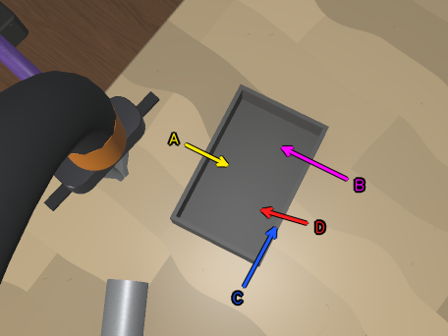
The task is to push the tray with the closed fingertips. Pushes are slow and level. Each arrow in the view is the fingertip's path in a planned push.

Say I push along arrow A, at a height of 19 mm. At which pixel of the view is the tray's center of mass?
(249, 176)

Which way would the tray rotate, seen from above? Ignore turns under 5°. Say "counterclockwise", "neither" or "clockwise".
neither
